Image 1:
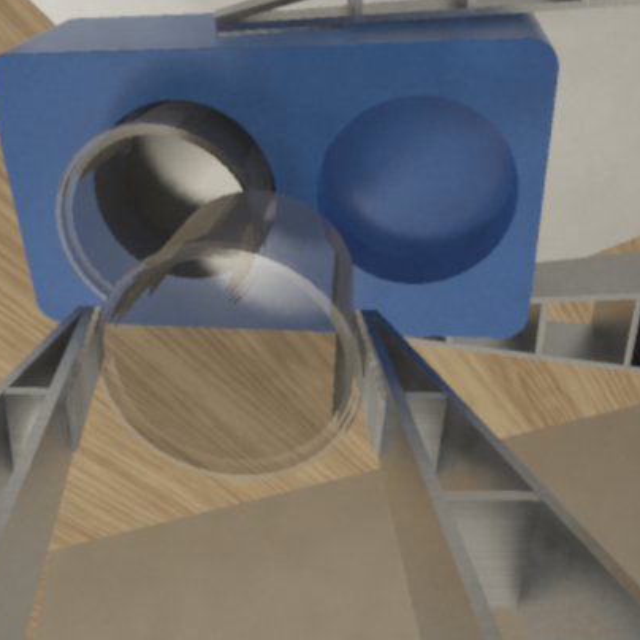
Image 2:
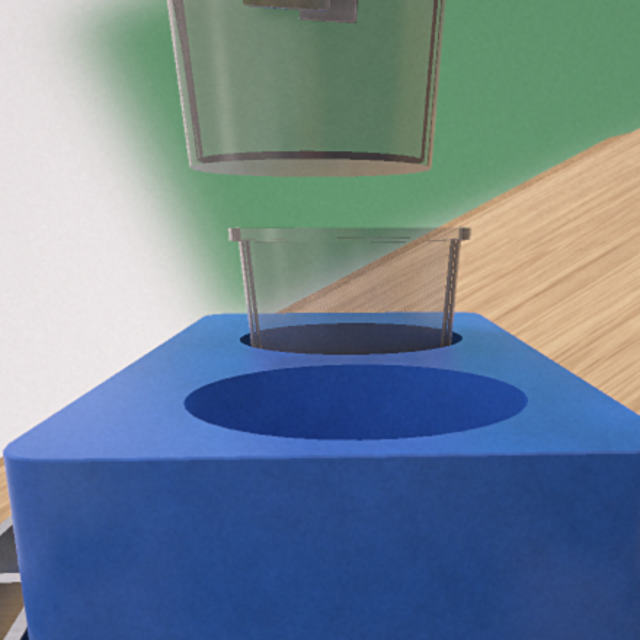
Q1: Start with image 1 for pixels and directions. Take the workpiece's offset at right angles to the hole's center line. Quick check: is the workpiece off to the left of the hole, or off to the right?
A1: It's off to the left.
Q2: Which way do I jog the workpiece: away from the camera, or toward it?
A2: toward
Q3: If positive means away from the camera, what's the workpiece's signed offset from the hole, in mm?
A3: +11 mm
